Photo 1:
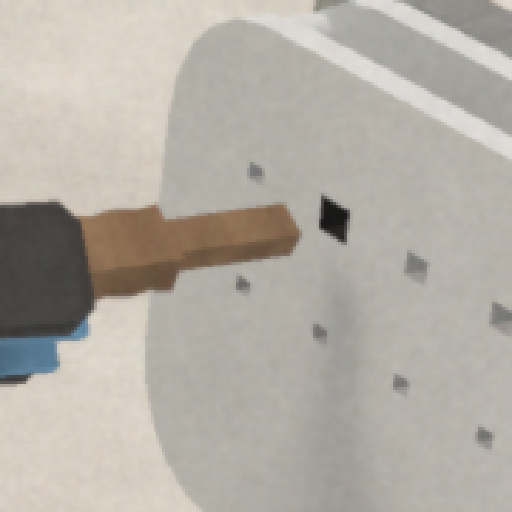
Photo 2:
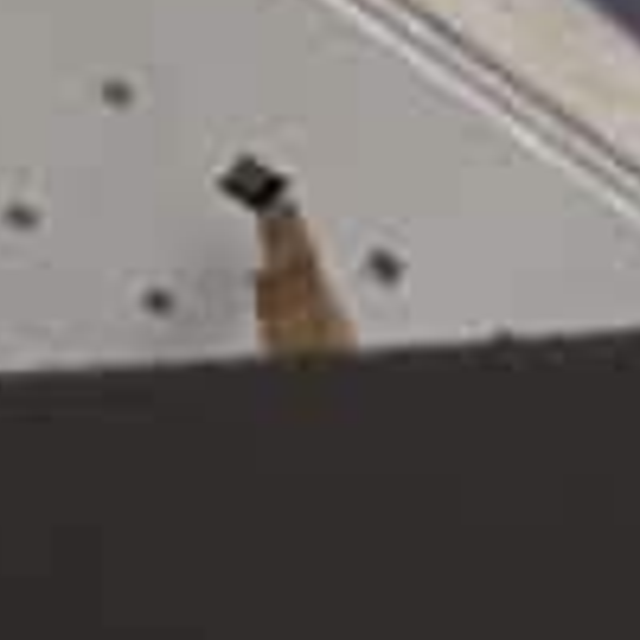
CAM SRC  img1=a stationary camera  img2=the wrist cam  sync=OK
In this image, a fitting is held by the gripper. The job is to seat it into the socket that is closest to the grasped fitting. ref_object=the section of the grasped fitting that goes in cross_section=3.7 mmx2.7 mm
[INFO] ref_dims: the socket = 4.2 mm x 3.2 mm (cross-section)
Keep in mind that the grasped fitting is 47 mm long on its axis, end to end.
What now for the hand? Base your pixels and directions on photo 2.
Tilt the fitting's back end 5° right and 5° farther from the camera, pivoting on its tip. Twist it 27° counterclockwise, as seen from its back end. Shift the fitting 0.9 mm left and 0.7 mm closer to the camera. Then push it straight in.

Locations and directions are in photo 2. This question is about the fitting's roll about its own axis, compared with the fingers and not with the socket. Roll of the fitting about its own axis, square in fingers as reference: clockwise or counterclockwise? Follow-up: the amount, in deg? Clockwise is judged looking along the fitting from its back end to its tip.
20° counterclockwise
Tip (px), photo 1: (288, 228)
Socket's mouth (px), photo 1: (334, 219)
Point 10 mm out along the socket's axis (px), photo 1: (241, 236)
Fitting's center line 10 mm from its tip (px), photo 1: (187, 243)
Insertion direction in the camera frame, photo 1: [0.87, -0.21, 0.46]
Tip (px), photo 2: (285, 224)
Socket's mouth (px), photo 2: (253, 185)
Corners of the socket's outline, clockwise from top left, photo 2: (244, 152), (291, 183), (263, 217), (216, 187)
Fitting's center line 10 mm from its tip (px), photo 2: (298, 288)
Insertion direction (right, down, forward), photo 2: [-0.28, -0.37, 0.88]
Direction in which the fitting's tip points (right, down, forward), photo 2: [-0.18, -0.33, 0.93]
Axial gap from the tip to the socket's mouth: 5.7 mm
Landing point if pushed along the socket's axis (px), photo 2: (269, 188)
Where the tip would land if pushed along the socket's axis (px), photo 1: (341, 219)
